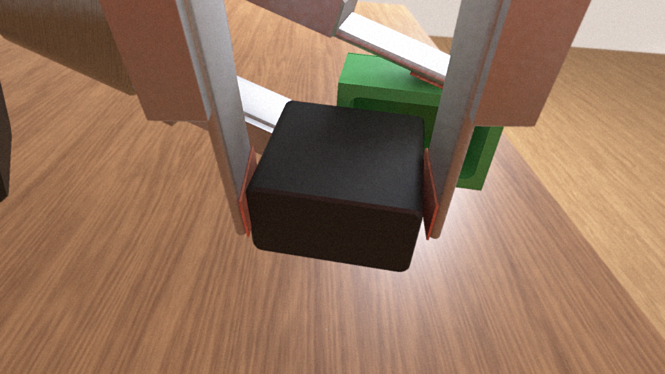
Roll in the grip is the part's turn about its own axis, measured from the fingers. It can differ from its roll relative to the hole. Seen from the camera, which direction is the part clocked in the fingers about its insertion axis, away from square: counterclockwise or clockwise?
clockwise
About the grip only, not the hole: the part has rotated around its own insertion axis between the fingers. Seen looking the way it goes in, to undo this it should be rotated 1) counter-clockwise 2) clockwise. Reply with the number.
1
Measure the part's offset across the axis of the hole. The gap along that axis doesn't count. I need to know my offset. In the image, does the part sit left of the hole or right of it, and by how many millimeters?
Left of it, 24 mm
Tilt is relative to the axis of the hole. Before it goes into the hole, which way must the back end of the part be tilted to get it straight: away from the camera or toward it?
The back end must be tilted 6° toward the camera.
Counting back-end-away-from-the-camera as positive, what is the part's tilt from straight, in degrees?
6 degrees
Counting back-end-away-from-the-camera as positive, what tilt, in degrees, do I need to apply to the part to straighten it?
-6 degrees
